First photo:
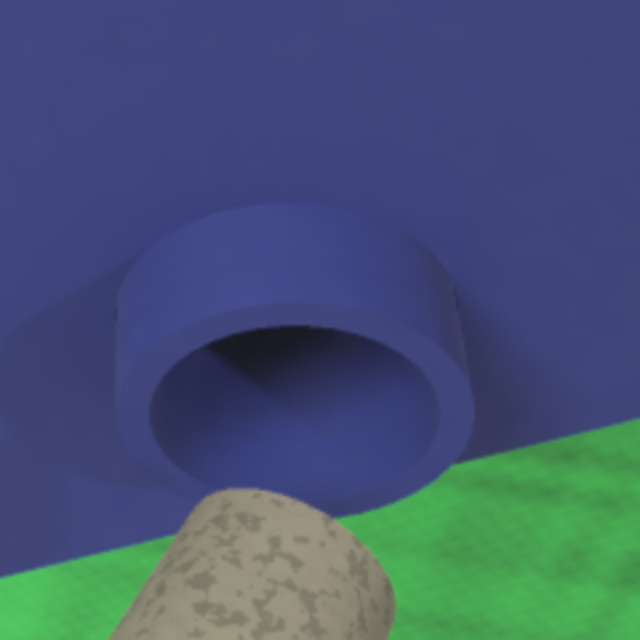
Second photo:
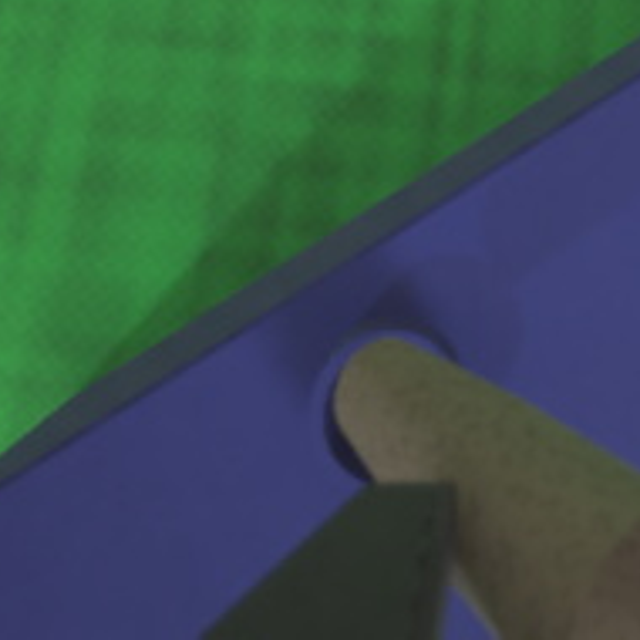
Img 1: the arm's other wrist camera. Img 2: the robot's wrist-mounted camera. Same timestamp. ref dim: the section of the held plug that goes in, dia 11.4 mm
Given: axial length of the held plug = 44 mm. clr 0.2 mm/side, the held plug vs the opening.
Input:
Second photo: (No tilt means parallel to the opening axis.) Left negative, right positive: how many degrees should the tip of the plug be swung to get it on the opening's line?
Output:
24°
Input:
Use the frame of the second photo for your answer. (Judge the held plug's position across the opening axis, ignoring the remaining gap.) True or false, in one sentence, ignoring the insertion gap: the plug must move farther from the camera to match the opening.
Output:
True, it must move farther from the camera.
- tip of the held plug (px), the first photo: (289, 569)
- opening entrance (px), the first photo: (292, 418)
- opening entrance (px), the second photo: (387, 414)
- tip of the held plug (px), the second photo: (383, 391)
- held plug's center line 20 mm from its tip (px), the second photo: (478, 474)
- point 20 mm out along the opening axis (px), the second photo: (362, 505)
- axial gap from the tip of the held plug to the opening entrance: 5 mm
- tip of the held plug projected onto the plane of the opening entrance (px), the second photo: (389, 374)
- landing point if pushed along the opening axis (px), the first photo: (280, 467)
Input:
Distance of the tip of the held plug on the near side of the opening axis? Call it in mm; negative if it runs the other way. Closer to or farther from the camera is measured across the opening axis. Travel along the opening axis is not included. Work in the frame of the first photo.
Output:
-3
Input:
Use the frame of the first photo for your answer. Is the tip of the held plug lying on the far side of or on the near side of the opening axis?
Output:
far side
